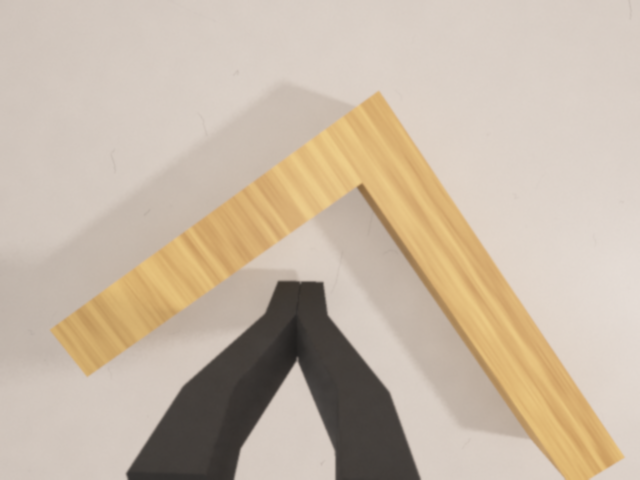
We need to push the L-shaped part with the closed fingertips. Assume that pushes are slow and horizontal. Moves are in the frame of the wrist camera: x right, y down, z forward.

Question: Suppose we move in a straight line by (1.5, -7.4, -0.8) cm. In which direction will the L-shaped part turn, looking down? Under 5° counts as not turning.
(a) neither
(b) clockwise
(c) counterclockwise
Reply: b
